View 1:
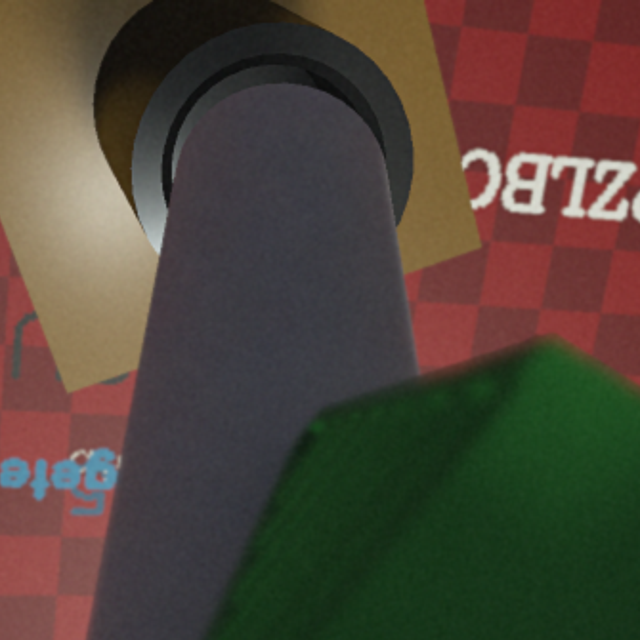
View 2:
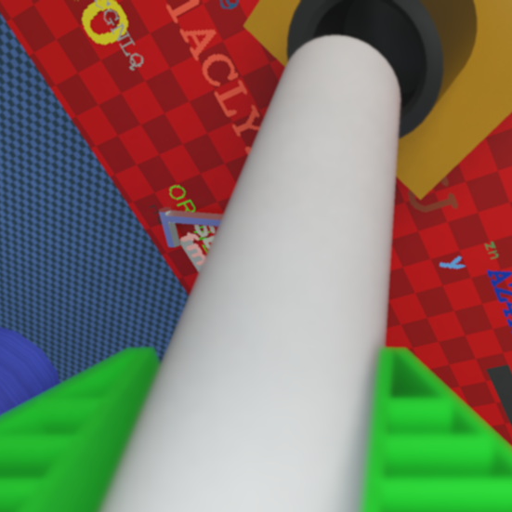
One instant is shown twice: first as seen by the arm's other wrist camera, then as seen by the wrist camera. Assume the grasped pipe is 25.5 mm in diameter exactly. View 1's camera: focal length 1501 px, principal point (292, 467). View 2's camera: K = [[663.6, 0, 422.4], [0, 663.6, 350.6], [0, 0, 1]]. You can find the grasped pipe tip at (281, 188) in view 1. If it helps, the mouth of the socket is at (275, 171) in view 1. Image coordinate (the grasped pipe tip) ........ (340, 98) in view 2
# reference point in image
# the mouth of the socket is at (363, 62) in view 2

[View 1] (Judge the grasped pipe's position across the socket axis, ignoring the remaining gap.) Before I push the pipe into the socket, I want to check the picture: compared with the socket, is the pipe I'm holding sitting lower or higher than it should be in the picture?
higher

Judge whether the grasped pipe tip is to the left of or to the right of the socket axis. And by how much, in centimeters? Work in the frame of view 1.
Left, 0.30 cm

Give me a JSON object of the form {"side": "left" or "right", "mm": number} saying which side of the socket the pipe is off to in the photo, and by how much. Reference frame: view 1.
{"side": "left", "mm": 3.0}
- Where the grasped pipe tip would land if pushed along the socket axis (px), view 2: (364, 78)
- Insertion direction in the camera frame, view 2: [0.22, -0.57, 0.79]
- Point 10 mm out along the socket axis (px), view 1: (292, 188)
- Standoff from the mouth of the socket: 1.73 cm
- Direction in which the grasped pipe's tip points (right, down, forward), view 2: [0.00, -0.68, 0.74]
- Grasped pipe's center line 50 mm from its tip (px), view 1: (278, 381)
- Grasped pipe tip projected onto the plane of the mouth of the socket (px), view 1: (252, 158)
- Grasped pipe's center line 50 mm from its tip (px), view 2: (312, 224)
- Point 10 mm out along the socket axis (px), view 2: (350, 73)

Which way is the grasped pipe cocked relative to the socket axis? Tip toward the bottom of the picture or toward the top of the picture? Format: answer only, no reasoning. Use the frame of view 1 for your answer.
Up

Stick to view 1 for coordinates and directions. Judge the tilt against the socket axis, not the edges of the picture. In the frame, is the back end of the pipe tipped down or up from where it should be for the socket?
down
